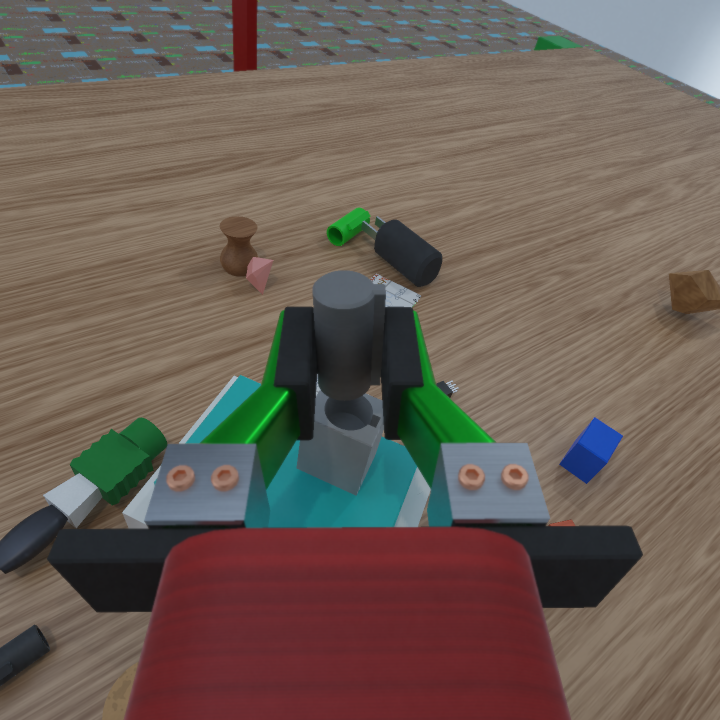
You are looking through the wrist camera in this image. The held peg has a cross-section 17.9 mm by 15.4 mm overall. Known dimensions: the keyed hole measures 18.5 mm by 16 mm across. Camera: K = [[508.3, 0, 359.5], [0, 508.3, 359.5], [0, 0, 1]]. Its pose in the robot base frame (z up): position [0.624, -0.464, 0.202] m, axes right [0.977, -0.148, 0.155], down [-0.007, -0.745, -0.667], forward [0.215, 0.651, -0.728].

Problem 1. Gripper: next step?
Swing the held peg's top 8° to the right, pivoting on its lower end. Roll it 23° clockwise, as seen from its top. Shift the held peg 3 mm to the right and 6 mm away from the viewer. Then push it straight in.
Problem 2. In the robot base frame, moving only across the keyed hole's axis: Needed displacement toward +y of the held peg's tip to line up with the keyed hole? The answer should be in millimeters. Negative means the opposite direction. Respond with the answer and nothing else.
4
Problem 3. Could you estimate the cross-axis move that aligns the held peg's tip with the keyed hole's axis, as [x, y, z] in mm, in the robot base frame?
[4.7, 4.4, 0.0]
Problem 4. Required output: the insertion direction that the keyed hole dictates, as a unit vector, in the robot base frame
[0.00, 0.00, -1.00]
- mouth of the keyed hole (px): (348, 409)
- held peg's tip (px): (344, 382)
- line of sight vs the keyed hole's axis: 37°
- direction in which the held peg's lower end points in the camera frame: [-0.02, 0.71, 0.70]
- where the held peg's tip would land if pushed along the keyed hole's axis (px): (336, 421)
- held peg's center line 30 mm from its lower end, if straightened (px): (360, 305)
